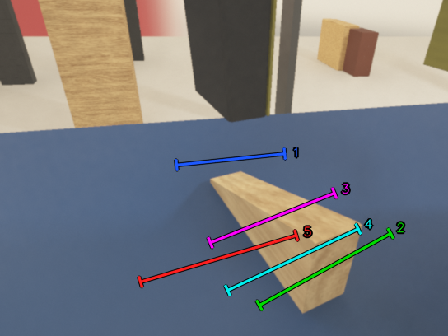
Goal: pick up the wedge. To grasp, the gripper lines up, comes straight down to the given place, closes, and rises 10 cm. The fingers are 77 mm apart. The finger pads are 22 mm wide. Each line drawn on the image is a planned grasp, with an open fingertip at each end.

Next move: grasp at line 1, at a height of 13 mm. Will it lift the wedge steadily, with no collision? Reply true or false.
false
